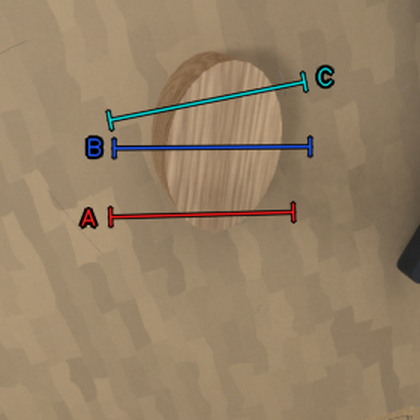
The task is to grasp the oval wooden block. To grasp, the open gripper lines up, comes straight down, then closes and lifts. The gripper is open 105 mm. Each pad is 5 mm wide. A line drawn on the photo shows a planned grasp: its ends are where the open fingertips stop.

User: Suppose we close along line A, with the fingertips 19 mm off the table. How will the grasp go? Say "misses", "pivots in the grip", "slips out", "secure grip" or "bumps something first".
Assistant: slips out
